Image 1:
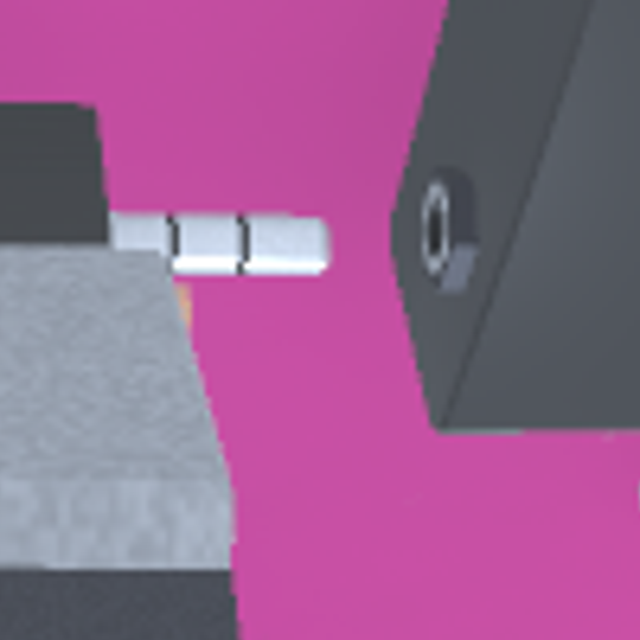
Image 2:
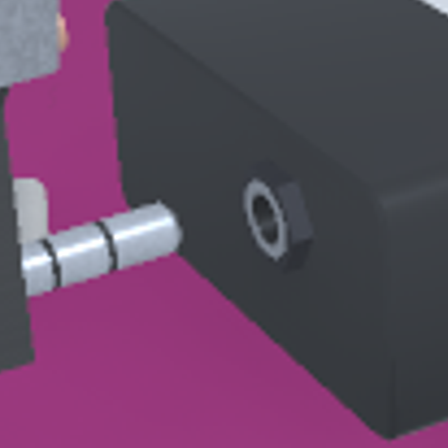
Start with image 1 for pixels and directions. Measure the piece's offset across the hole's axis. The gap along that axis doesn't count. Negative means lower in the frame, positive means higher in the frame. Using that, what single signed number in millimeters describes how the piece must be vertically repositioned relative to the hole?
+2.2 mm
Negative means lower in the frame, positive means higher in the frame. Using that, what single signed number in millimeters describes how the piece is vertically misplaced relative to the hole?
-2.2 mm
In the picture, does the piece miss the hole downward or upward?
It misses downward in the picture.
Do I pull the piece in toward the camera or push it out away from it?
Push it out away from the camera, 2.2 mm.
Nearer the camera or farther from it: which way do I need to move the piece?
Farther from it.
